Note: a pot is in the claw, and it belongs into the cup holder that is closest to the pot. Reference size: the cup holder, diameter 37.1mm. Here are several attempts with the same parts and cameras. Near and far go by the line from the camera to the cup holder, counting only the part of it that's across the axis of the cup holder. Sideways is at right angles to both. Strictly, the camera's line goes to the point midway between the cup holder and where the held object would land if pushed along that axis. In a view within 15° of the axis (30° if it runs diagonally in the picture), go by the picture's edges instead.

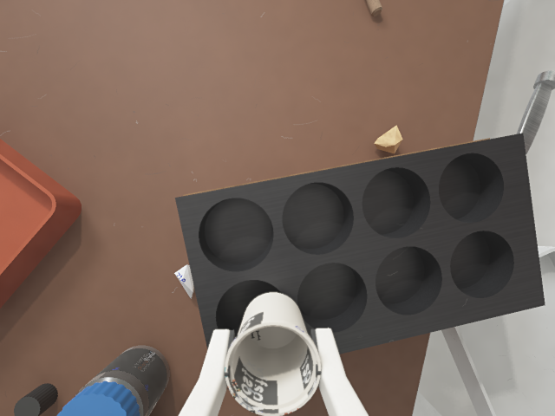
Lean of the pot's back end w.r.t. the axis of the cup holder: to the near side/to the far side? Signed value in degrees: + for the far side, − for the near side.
-1
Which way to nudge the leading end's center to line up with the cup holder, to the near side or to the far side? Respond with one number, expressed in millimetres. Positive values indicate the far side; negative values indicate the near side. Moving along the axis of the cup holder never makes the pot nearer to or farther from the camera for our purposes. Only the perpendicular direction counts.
-2.1

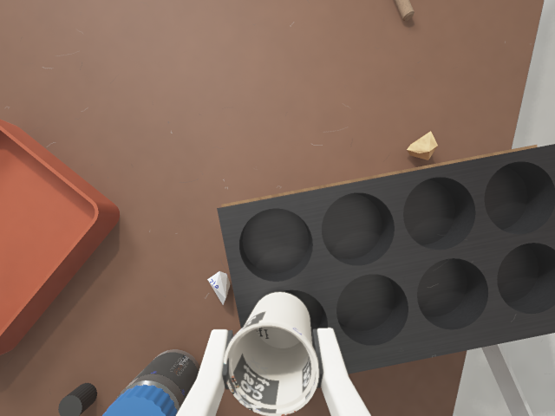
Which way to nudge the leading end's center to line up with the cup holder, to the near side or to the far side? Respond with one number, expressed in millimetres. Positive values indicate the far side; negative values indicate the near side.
4.4

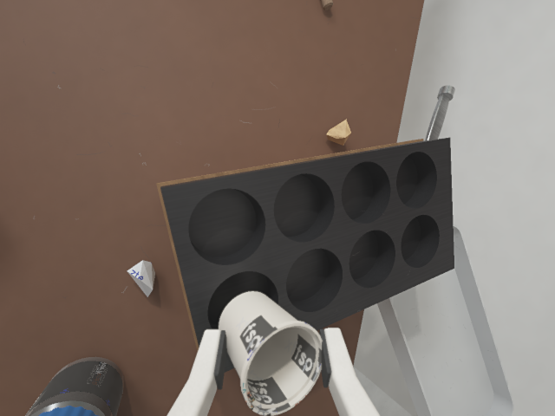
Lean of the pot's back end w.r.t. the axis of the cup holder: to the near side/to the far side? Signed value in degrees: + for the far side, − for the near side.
3
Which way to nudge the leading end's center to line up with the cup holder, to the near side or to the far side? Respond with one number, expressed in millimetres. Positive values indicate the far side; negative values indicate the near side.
-3.7

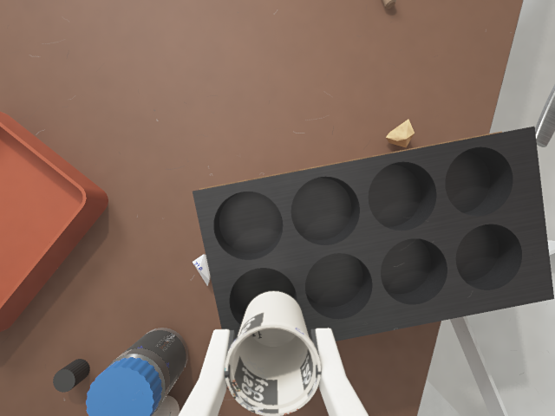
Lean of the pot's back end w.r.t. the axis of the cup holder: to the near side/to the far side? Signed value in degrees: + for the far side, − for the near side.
0
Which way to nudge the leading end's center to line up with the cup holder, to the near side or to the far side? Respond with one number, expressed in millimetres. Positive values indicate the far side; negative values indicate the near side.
-3.8

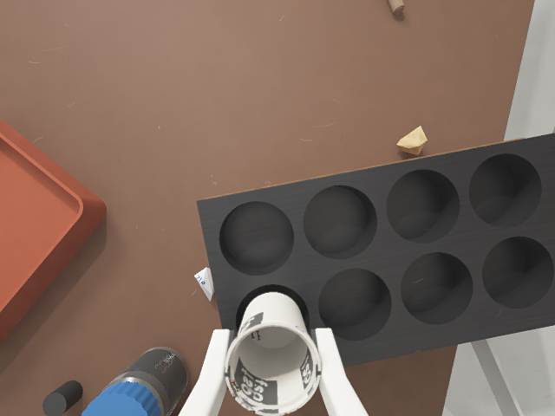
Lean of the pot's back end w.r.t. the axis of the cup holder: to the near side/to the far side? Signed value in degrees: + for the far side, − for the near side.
0
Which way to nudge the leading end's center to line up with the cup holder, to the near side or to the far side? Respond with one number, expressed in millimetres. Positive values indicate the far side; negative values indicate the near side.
0.0

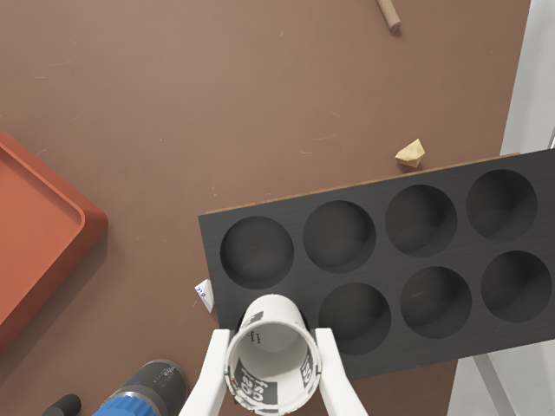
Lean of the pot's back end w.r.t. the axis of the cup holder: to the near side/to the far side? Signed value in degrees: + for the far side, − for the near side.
-2
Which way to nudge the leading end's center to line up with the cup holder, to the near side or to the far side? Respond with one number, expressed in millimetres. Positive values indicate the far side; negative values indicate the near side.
6.2

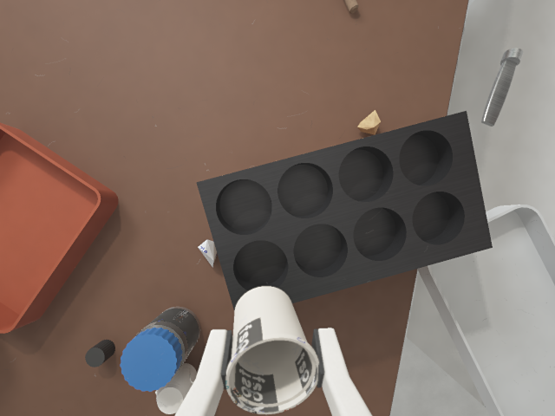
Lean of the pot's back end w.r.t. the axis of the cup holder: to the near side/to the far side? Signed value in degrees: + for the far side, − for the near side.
10
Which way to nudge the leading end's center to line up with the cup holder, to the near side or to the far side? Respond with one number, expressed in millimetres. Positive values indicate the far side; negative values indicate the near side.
-7.7

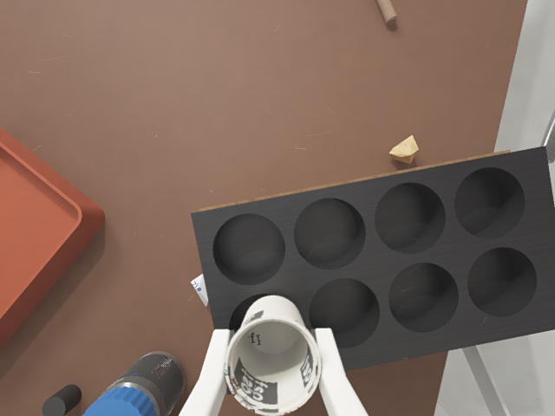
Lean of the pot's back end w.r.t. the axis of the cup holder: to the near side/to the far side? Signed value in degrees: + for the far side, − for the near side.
-5
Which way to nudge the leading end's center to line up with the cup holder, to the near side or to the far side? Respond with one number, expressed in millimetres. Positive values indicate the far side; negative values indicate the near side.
4.5
